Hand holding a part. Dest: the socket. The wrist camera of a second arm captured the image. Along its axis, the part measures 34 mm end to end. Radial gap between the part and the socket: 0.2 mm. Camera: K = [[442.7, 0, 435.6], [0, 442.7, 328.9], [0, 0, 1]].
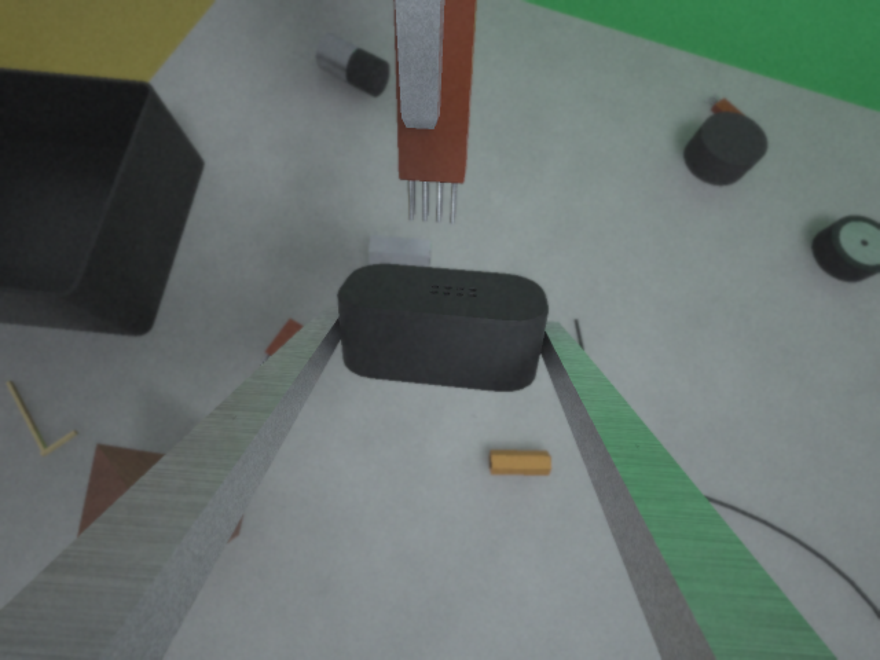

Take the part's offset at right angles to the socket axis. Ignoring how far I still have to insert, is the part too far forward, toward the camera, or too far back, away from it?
It's too far back.
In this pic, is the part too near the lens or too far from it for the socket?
Too far
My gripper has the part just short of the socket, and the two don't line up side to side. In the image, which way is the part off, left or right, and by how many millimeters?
Left, 5 mm
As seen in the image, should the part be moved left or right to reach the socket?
Right
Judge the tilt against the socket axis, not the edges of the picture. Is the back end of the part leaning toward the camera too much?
Yes
